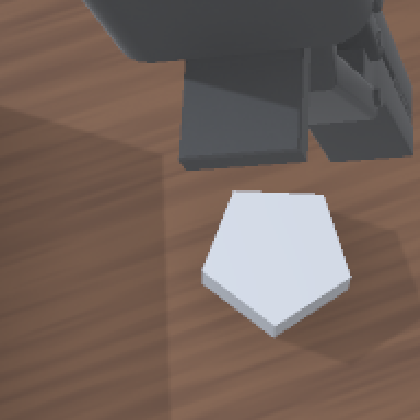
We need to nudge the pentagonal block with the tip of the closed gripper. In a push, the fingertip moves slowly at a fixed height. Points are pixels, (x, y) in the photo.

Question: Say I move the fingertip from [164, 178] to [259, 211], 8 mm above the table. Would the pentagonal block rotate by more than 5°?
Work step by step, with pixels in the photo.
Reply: In the photo, it goes mostly right.
The center of mass is at [276, 257].
The push's line passes above the center of mass.
Pushing right, above the center of mass, turns it clockwise.
Answer: Yes.
